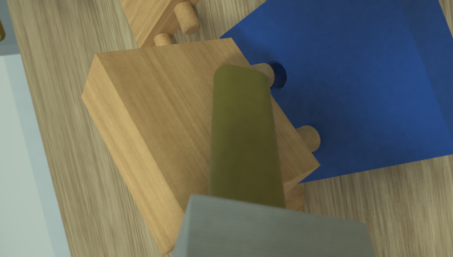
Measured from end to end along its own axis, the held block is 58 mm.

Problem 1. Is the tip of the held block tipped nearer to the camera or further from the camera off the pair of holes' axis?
Further
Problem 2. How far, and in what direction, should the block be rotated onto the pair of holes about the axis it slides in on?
19 degrees clockwise
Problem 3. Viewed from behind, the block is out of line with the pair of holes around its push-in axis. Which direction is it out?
Counterclockwise
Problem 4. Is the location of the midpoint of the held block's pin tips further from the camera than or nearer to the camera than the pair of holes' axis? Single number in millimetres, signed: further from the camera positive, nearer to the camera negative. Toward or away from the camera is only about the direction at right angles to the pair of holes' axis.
-2
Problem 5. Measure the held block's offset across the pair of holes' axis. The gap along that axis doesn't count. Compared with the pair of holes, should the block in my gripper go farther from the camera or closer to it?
It should go farther from the camera.
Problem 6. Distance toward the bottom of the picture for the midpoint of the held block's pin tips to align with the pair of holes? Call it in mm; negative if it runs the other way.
2
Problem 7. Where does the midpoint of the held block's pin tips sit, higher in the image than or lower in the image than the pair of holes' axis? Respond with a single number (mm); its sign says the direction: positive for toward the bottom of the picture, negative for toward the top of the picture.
-2
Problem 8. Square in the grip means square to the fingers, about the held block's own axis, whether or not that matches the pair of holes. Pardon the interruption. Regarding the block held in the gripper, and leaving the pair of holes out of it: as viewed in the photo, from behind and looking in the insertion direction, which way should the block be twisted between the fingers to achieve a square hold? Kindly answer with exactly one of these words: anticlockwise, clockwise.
anticlockwise
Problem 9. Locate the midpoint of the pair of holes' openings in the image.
(287, 112)
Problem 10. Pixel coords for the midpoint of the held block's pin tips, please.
(287, 105)
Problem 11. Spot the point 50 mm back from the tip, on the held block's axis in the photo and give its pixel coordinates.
(157, 144)
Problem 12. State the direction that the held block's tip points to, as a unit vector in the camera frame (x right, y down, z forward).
[0.74, -0.23, 0.64]
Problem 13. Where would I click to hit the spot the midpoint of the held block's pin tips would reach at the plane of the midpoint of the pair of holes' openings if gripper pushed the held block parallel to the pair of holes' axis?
(290, 104)
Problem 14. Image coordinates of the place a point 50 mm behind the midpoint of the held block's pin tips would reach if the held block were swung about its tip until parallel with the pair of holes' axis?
(152, 144)
